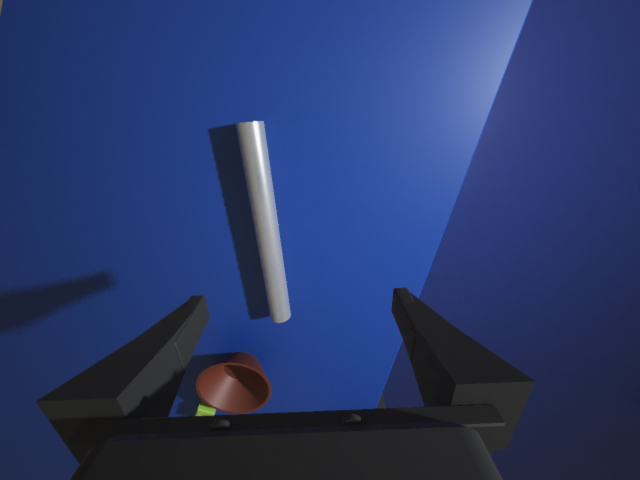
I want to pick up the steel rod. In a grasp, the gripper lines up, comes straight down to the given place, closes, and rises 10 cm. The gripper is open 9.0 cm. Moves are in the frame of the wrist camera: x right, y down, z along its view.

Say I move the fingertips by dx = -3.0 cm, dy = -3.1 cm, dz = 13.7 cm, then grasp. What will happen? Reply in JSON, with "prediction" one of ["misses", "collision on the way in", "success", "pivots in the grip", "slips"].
{"prediction": "success"}
